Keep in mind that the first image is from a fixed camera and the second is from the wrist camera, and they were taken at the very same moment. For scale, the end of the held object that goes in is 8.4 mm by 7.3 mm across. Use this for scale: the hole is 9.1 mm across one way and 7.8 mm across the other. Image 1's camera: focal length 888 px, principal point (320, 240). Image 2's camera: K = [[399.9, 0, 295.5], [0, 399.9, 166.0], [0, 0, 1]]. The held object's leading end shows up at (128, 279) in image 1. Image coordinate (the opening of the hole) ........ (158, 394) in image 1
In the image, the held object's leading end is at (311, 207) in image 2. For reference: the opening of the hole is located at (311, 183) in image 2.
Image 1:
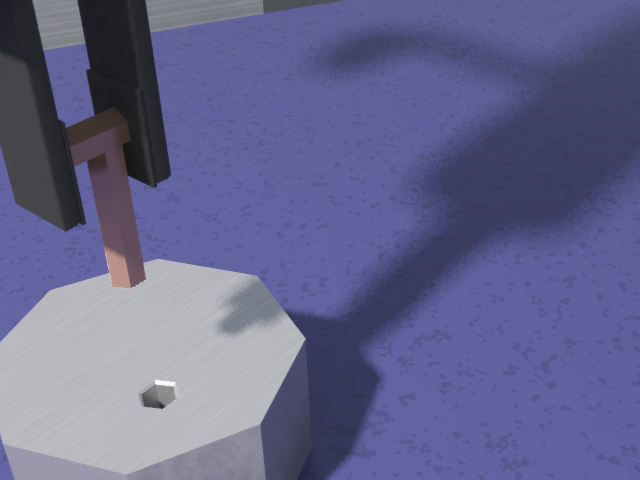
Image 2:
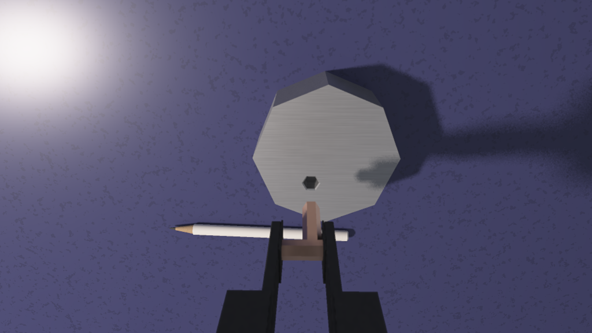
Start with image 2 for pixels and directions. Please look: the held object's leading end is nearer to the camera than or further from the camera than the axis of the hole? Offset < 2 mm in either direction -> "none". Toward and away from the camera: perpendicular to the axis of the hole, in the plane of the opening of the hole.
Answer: Nearer

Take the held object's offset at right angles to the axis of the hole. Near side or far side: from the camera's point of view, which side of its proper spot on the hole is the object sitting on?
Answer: Near side

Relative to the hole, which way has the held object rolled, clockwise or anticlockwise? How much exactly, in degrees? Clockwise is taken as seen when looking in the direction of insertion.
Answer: 0 deg
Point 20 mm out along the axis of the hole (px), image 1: (146, 329)
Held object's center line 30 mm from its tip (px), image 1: (105, 158)
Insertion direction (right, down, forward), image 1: [0.04, 0.83, 0.55]
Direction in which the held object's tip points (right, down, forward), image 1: [0.04, 0.83, 0.55]
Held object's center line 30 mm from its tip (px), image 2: (312, 242)
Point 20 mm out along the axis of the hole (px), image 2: (311, 199)
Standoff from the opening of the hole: 33 mm
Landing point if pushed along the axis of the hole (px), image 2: (310, 178)
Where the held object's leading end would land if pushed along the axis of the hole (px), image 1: (149, 390)
